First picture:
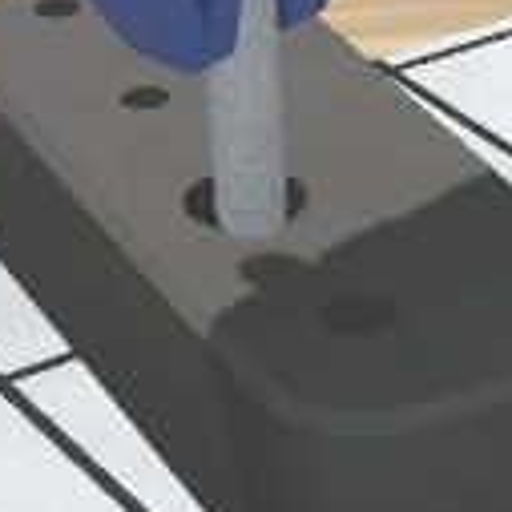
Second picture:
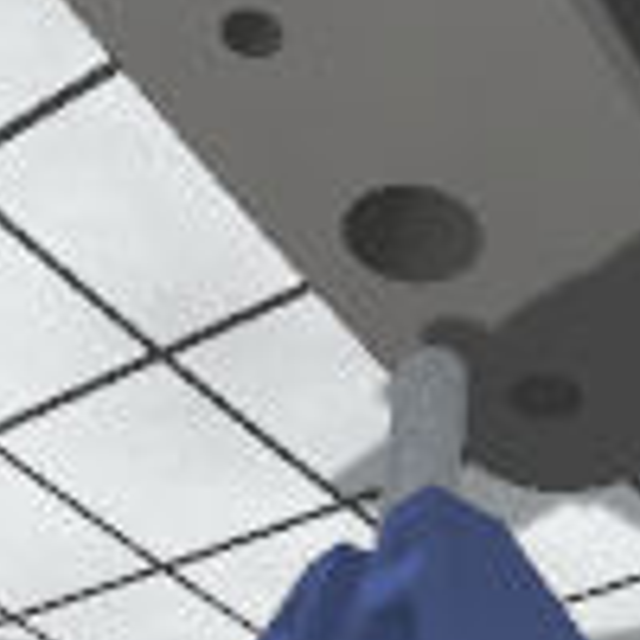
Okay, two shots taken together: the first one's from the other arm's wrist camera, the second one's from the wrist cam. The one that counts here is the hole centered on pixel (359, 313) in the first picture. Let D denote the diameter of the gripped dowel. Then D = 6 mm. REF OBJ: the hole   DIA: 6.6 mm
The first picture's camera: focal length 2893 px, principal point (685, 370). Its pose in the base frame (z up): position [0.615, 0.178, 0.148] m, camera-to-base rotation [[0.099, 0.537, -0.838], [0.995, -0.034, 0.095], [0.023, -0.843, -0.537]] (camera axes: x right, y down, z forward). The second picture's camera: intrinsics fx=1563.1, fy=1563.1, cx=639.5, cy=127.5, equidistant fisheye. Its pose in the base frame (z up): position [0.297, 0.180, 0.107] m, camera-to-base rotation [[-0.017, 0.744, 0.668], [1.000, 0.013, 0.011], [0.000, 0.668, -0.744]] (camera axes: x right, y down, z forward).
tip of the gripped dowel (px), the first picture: (253, 237)
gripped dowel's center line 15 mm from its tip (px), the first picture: (243, 80)
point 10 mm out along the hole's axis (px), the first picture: (354, 209)
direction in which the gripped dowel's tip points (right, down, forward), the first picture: [-0.02, 0.84, 0.54]
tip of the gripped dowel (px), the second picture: (434, 354)
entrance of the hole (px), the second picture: (545, 397)
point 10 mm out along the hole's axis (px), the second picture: (540, 489)
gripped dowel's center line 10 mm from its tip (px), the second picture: (424, 450)
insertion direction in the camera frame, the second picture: [0.00, -0.67, 0.74]
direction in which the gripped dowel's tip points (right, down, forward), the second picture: [0.00, -0.67, 0.74]
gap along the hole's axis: 0.26 cm
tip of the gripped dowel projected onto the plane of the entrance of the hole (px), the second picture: (437, 330)
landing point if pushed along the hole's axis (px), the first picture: (255, 263)
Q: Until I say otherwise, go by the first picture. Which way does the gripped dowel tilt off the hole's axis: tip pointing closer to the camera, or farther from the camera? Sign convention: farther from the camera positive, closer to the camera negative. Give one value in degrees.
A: 0
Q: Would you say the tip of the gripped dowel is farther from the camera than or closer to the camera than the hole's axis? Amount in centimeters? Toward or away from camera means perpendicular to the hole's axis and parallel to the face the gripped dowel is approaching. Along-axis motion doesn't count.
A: 0.92 cm farther
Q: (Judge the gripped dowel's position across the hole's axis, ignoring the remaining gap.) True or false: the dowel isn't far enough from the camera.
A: False
